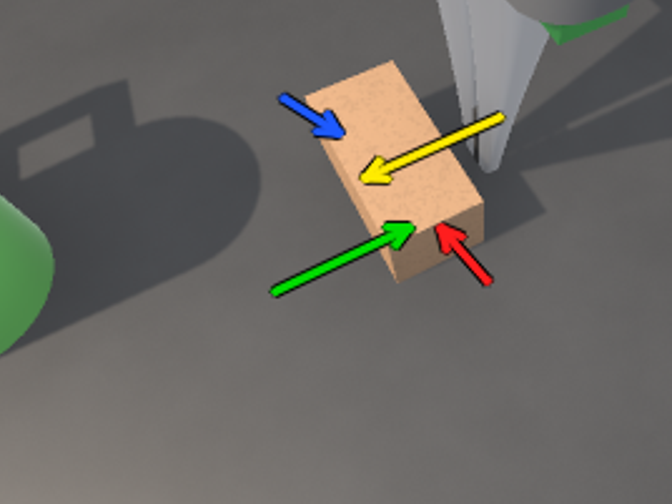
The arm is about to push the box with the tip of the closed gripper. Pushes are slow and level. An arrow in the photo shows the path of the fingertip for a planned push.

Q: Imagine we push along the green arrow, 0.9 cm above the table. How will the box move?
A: It slides, and turns counterclockwise by about 20° (seen from above).

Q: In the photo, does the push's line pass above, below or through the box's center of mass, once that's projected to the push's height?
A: Below it

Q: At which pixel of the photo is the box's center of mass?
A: [394, 169]

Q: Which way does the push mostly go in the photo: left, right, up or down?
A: right

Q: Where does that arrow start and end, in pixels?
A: From [275, 291] to [409, 227]
